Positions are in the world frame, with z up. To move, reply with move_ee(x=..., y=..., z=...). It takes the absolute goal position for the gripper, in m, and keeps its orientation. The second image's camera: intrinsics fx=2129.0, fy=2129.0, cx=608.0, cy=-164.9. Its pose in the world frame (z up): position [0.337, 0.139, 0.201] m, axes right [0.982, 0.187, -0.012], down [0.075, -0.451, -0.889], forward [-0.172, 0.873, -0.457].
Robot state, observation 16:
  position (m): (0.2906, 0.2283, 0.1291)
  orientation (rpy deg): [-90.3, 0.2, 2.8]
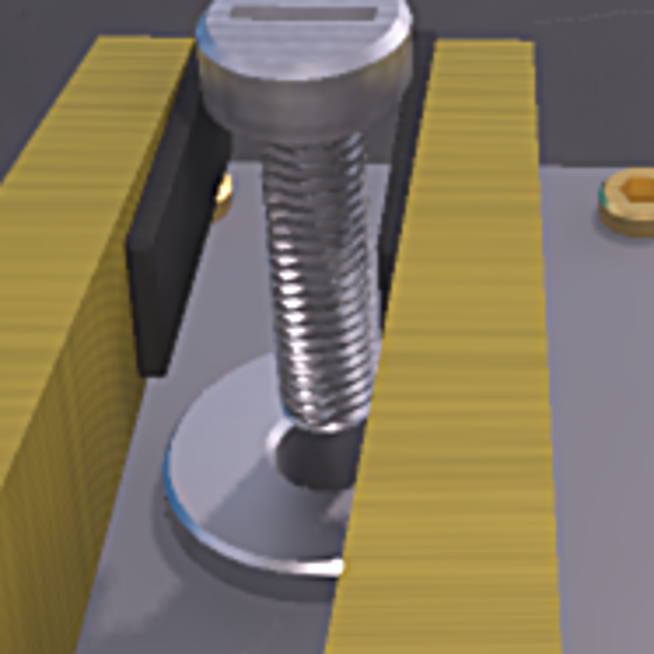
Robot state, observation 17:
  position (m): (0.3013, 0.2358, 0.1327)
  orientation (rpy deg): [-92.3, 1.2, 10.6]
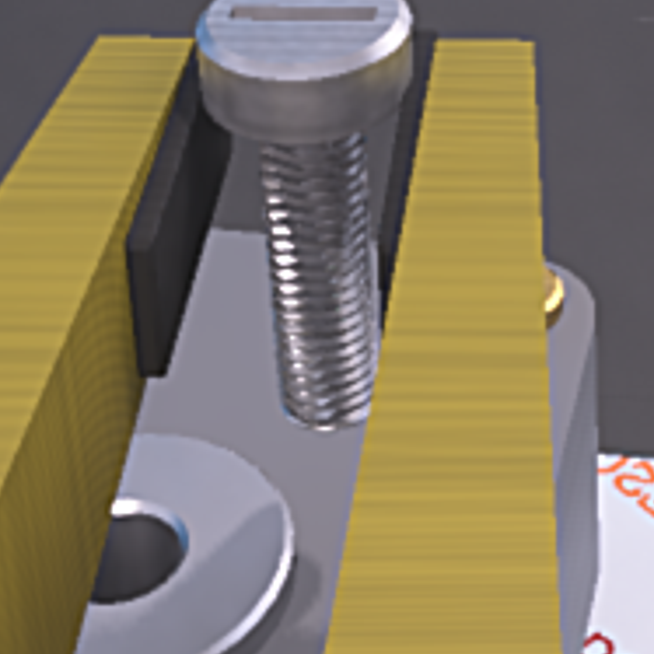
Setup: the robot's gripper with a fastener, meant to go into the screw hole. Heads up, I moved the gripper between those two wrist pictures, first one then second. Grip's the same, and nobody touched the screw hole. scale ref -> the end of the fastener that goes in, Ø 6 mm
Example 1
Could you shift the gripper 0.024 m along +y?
move_ee(x=0.3013, y=0.2598, z=0.1327)
